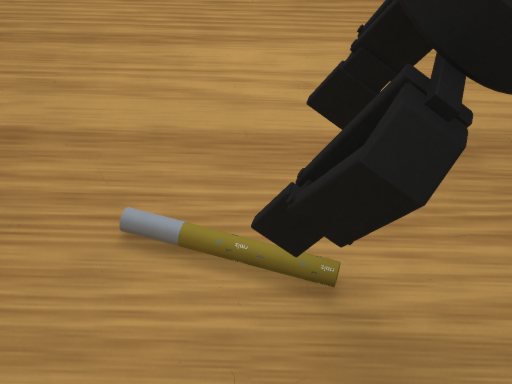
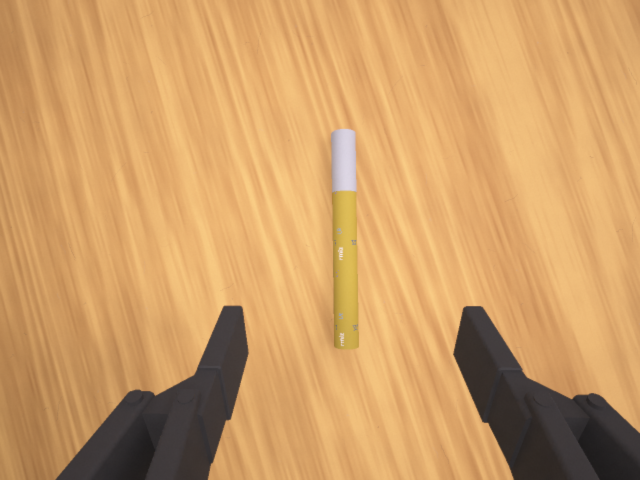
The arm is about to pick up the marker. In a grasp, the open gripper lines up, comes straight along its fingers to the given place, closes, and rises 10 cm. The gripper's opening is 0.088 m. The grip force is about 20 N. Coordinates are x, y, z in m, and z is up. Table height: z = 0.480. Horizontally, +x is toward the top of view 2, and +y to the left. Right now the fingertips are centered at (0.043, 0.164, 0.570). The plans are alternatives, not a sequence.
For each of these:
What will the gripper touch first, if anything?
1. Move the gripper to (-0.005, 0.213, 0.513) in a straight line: Nothing
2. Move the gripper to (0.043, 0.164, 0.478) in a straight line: The table
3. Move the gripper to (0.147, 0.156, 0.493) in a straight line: Nothing
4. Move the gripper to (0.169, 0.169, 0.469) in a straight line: The table
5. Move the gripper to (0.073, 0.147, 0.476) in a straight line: The table
